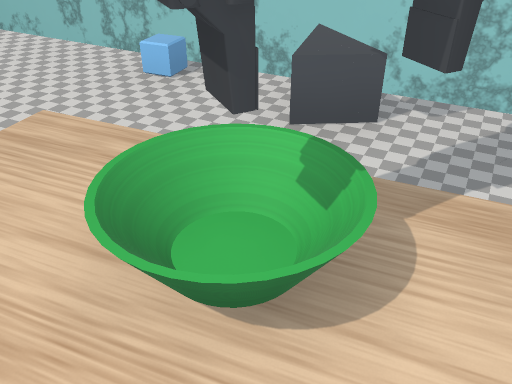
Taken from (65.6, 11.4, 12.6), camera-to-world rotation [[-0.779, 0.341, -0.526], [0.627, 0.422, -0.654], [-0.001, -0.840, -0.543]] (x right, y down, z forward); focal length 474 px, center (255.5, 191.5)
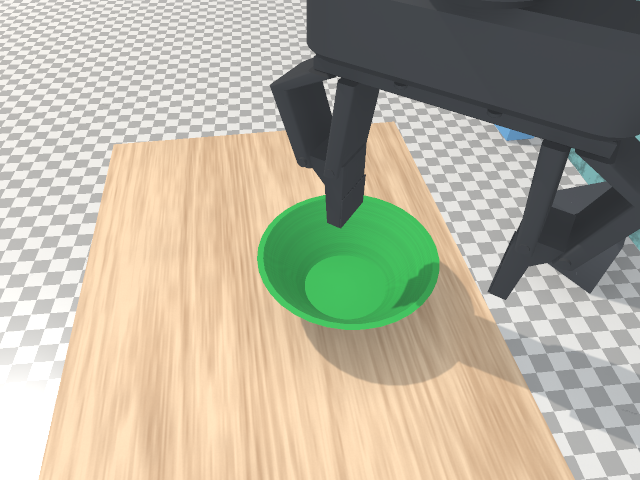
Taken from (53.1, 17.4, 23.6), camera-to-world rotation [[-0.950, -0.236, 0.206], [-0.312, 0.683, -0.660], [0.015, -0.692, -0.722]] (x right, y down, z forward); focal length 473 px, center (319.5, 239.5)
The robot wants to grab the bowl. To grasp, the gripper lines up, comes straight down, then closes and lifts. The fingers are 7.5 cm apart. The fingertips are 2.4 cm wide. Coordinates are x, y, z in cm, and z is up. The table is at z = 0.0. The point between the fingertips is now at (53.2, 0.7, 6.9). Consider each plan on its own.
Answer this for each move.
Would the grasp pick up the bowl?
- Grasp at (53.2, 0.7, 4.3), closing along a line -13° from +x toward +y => No.
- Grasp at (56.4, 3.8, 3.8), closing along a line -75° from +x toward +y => No.
